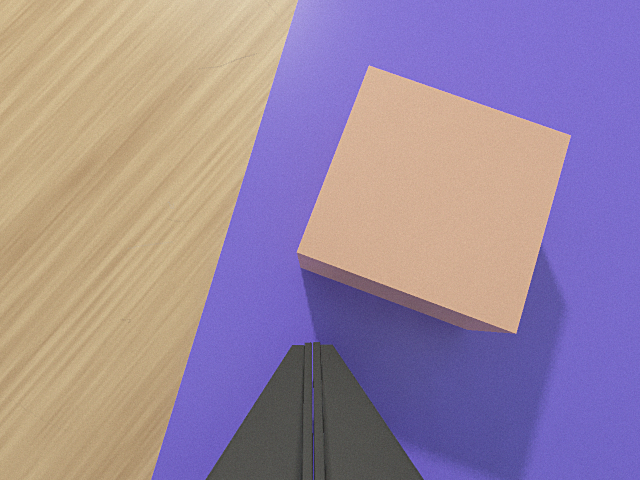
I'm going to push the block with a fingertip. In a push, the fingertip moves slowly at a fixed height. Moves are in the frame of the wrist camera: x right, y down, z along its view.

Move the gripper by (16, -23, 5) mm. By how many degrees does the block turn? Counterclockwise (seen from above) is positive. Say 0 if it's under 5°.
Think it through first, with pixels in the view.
The push goes from (312, 375) to (384, 266).
In the view, it goes mostly up.
The center of mass is at (422, 208). Projected to the push's height, it's at (416, 213).
The push's line passes through the center of mass.
Pushing up, through the center of mass, slides it with almost no turn.
Answer: 0
